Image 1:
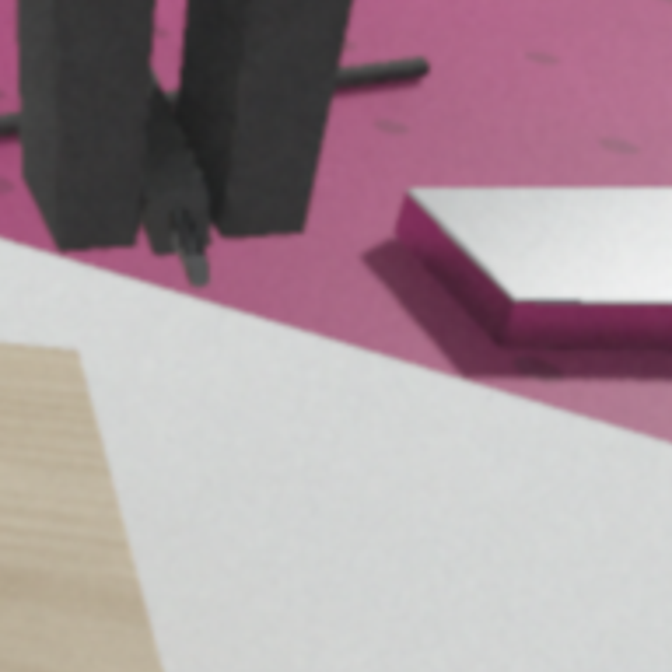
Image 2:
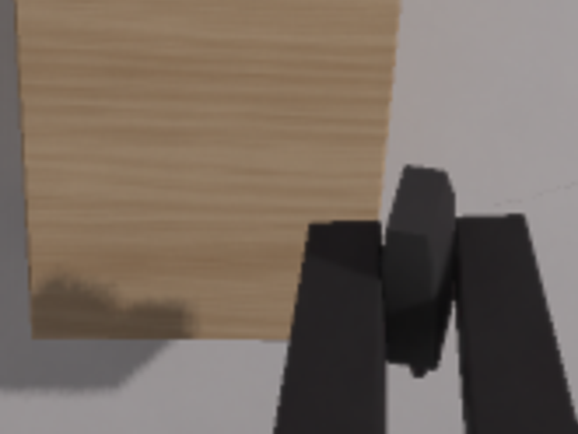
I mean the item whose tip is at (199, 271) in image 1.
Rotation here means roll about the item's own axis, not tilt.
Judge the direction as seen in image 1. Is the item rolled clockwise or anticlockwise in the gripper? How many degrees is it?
anticlockwise, 14°
